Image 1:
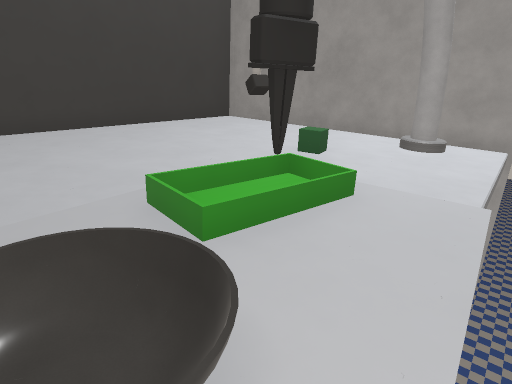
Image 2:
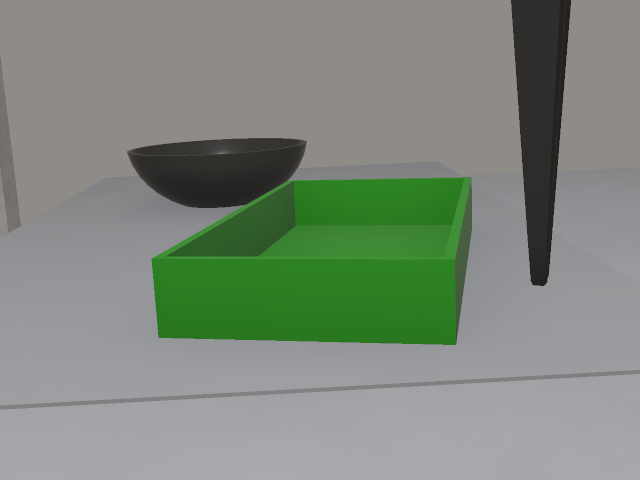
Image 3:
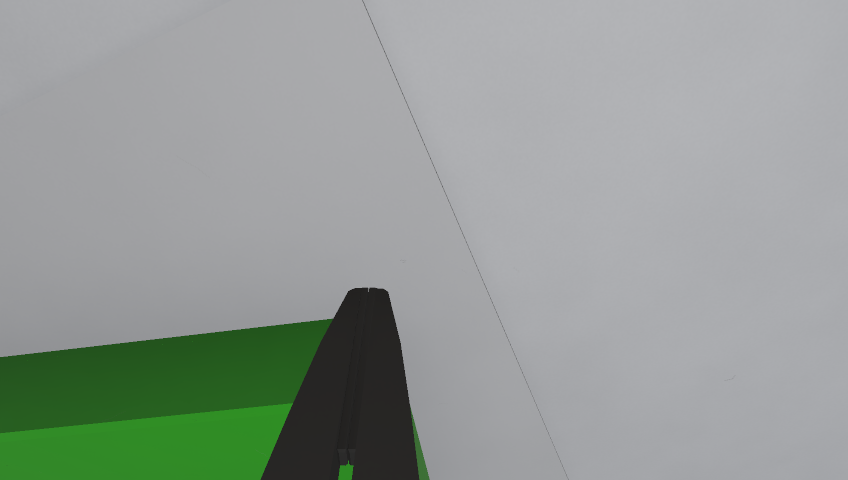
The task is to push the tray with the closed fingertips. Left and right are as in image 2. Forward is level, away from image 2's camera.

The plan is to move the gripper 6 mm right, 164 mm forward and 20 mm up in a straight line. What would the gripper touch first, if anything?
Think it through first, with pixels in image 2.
Path of the gripper's tip: (539, 283) to (469, 165)
Height above the table: 23 mm to 44 mm
Nothing is in the way.
Answer: Nothing
